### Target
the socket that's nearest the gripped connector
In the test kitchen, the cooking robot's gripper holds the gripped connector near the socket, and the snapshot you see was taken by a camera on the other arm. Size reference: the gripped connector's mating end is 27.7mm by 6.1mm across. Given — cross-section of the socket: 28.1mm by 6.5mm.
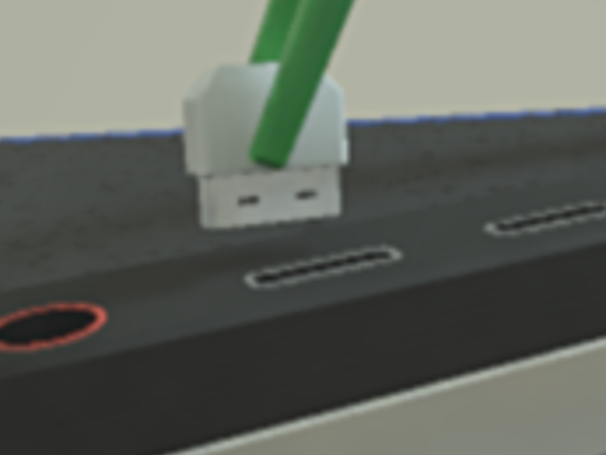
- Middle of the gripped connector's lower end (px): (273, 220)
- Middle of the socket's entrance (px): (324, 266)
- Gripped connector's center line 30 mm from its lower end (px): (262, 67)
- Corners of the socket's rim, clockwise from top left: (249, 276), (384, 248), (397, 256), (259, 286)
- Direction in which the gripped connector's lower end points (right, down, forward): [0.04, 0.98, 0.17]
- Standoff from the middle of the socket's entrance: 7.9 mm
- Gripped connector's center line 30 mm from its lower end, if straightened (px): (254, 69)
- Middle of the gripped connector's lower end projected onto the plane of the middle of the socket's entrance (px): (277, 258)
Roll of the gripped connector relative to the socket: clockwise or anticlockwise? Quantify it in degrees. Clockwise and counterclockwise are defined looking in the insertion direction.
Anticlockwise, 7.2 degrees
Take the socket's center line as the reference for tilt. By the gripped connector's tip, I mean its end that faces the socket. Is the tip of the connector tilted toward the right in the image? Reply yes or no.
no
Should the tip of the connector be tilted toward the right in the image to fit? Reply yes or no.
yes
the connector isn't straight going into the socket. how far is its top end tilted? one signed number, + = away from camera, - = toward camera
+8.6°
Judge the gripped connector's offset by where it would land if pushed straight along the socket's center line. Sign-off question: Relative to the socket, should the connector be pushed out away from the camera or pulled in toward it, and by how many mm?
In toward the camera, 8.7 mm
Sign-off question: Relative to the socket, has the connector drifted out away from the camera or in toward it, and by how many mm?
Out away from the camera, 8.7 mm
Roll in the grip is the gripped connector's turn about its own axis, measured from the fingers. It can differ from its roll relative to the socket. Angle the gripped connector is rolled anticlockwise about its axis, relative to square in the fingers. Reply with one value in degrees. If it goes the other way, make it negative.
+6.8
